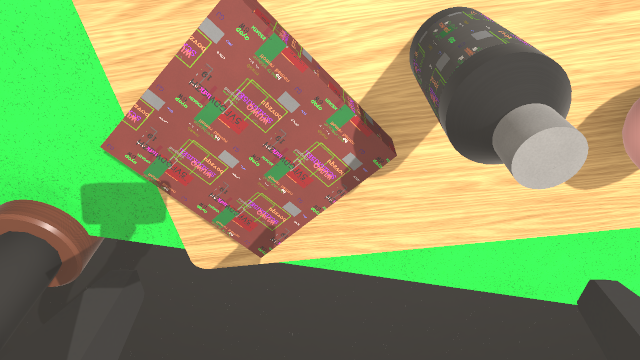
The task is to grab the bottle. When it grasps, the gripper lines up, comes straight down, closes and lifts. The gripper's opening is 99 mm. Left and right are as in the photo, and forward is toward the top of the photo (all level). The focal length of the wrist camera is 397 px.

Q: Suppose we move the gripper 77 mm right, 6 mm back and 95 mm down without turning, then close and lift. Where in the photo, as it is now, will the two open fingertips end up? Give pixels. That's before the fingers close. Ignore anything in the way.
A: [407, 121] and [638, 126]

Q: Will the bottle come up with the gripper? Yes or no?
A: Yes
